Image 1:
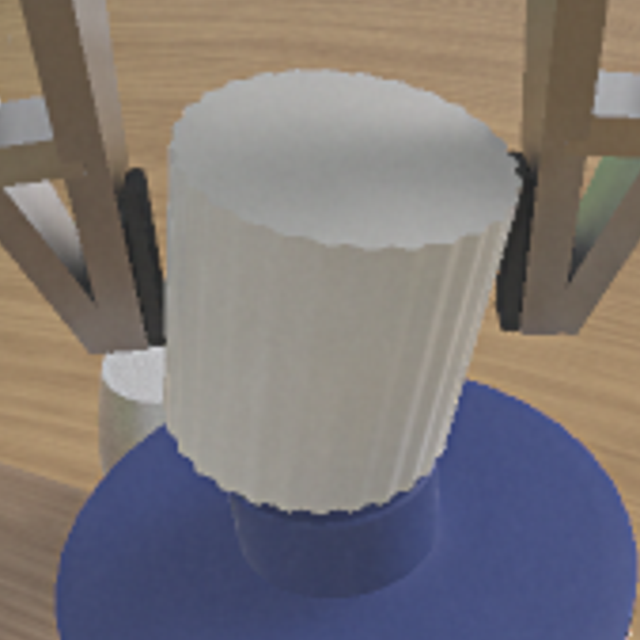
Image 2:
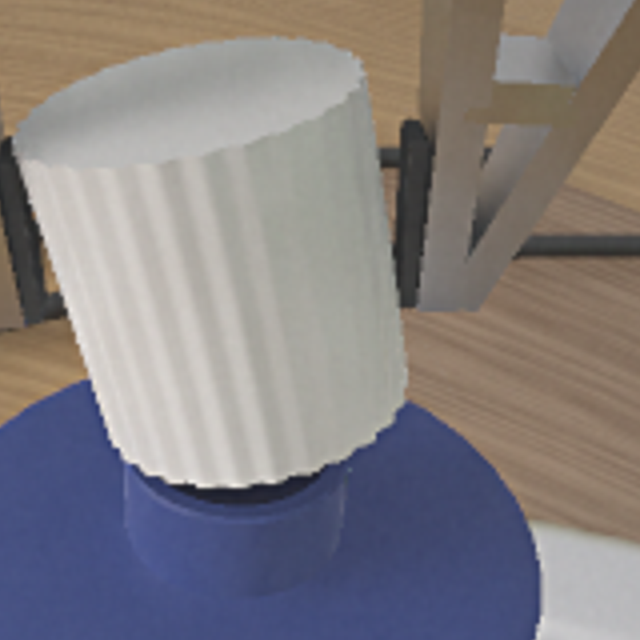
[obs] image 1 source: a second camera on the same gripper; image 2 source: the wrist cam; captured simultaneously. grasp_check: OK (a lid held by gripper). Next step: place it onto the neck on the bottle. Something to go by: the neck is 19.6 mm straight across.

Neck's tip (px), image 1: (328, 450)
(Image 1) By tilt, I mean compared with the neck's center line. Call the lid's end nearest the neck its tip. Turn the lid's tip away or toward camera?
toward
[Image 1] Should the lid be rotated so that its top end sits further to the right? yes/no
no
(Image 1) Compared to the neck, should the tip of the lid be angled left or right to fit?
Right.
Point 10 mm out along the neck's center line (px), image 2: (241, 349)
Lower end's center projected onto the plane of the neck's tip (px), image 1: (313, 451)
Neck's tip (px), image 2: (237, 441)
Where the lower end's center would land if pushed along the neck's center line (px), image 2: (253, 442)
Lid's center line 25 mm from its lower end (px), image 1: (344, 169)
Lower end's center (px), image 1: (306, 405)
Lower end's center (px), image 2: (256, 393)
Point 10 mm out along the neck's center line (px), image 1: (317, 364)
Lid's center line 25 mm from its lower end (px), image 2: (191, 117)
